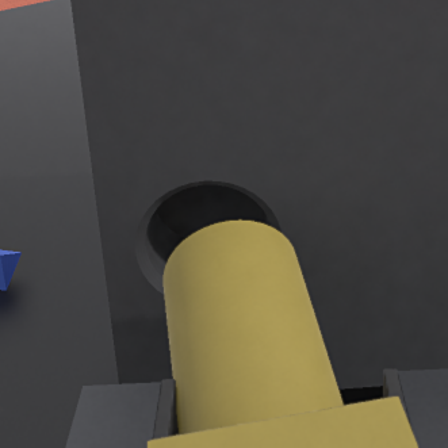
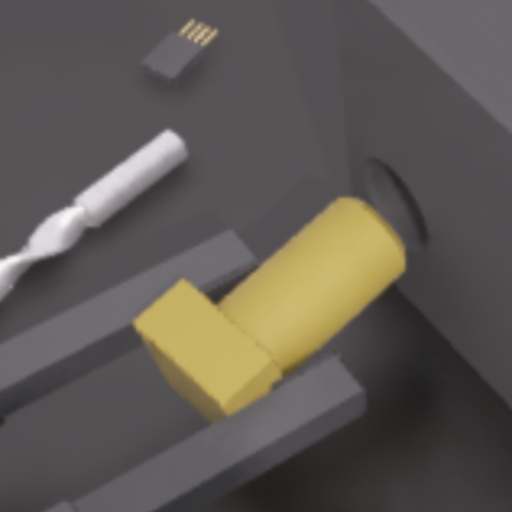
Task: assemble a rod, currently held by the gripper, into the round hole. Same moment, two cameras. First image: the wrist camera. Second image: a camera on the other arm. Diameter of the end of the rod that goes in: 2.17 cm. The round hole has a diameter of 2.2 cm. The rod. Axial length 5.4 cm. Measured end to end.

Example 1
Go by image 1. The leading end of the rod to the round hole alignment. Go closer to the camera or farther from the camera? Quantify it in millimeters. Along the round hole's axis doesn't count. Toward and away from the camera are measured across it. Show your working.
Image 1: leading end at (229, 265), round hole at (209, 246)
Image 2: leading end at (377, 229), round hole at (395, 206)
Let g be the gap along the axis, d the offset away from image 1's camera, and s the offset to the right in image 1
s ≈ 3.3 mm
In image 1 it looks 3.1 mm out along the axis: 0.55 g + 0.83 d - 0.02 s = 3.1
In image 2 it looks 6.1 mm out along the axis: 0.94 g + 0.31 d - 0.18 s = 6.1
Solving: g = 7.5 mm, d = -1.2 mm
So: 1.2 mm farther

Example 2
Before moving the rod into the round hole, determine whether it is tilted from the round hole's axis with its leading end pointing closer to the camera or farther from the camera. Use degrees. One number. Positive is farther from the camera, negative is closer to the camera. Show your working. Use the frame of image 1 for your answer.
If it were straight, the rod would be seen about 35° from end-on
It's seen about 43° from end-on
Its back end leans 43 - 35 = 8° farther from the camera, so its leading end points closer to the camera
So: -8

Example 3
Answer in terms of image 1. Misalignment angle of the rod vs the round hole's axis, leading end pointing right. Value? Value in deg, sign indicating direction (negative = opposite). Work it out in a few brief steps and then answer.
Leading end at (229, 265)
30 mm back along its center line: (262, 423)
If it were straight, that would be at (232, 403)
The difference has a component of 29.7 px right
At about 7.71 px/mm, that's 29.7 / 7.71 = 3.9 mm
Its back end leans asin(3.9 / 30) = 7° that way, so its leading end points left
So: -7
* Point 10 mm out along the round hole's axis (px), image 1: (208, 281)
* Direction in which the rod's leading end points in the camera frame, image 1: [-0.19, -0.45, 0.87]
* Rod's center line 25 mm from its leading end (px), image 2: (295, 302)
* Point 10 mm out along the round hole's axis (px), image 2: (359, 227)
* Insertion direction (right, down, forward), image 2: [0.77, -0.50, 0.41]
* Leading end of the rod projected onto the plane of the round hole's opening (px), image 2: (404, 212)
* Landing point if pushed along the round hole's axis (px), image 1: (228, 239)
